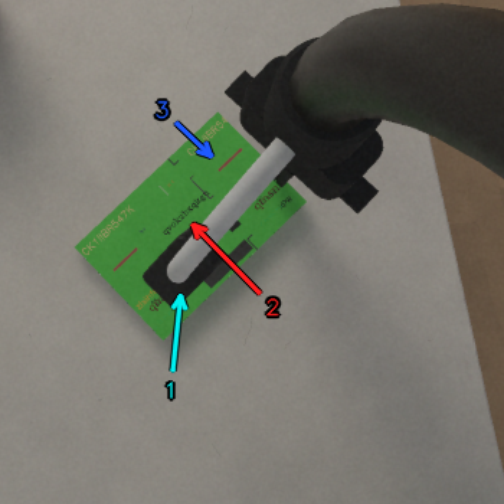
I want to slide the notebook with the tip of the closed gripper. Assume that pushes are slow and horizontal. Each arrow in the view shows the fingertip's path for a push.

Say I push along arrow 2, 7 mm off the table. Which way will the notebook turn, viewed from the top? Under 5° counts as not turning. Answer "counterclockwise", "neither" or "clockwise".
neither
